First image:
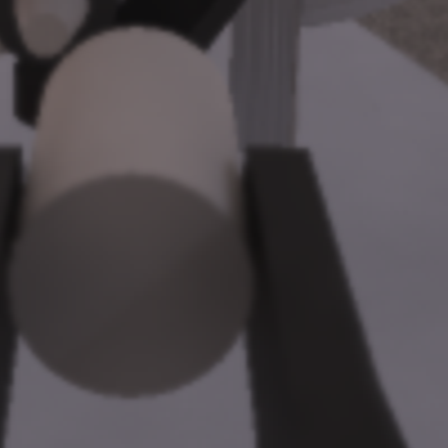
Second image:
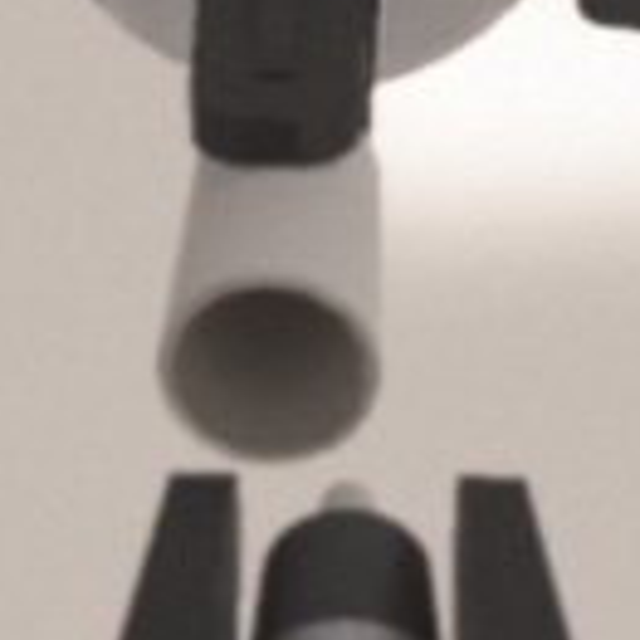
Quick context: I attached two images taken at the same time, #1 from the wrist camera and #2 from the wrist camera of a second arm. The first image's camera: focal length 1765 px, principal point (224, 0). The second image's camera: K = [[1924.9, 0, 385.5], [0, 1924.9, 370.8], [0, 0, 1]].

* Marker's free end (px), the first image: (45, 34)
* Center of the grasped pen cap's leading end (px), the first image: (137, 118)
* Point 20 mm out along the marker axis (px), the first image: (30, 114)
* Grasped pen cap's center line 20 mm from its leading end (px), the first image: (133, 210)
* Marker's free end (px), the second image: (347, 504)
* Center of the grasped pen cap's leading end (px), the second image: (268, 373)
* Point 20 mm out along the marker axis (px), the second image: (349, 364)
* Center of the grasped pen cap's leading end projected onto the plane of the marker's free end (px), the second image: (265, 409)
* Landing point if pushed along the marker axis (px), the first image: (137, 99)
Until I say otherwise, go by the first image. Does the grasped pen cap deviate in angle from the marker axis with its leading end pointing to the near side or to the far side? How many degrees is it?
0°
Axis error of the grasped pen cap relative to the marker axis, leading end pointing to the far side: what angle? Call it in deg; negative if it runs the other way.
0
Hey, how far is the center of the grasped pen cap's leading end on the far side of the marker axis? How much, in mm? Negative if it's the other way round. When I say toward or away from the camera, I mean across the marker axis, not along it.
5.0
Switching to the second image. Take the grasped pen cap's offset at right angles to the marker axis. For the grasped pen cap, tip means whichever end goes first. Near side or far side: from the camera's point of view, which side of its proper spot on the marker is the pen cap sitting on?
Near side
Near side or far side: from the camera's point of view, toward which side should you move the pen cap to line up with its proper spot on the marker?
Far side
